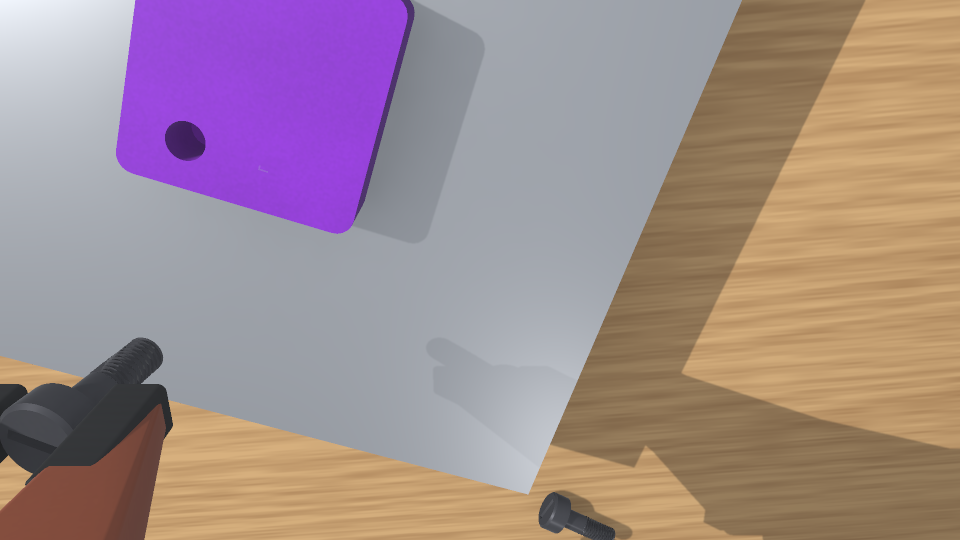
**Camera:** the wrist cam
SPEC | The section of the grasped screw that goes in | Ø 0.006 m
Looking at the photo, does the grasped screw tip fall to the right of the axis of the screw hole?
yes
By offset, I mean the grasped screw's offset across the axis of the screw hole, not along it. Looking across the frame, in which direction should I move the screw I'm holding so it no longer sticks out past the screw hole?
To the left.
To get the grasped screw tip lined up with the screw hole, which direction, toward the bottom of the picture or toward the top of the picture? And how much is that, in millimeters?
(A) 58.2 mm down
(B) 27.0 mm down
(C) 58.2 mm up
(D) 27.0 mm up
D
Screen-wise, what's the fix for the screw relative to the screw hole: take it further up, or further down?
Take it further up on the screen.
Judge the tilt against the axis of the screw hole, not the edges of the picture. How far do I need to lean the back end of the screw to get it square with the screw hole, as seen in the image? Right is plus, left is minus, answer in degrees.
9°
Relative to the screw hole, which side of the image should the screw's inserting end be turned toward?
Left
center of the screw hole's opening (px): (185, 141)
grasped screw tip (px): (146, 353)
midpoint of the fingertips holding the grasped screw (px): (75, 405)
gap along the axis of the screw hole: 31.5 mm
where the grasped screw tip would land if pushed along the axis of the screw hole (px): (216, 276)
